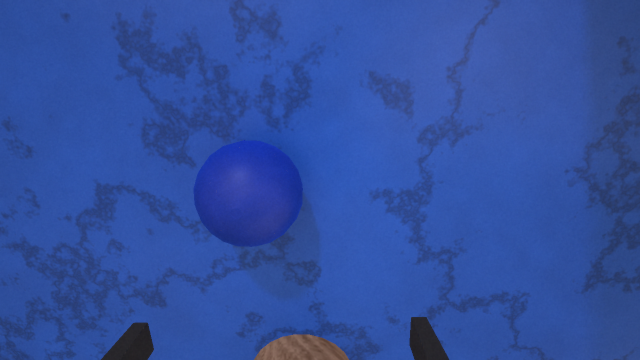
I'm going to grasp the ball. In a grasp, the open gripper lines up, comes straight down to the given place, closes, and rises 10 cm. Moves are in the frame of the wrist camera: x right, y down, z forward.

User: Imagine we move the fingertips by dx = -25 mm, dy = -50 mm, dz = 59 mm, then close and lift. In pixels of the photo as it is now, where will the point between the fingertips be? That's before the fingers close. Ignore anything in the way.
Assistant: (247, 187)

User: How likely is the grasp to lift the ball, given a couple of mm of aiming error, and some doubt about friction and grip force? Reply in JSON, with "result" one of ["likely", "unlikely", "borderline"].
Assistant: {"result": "likely"}
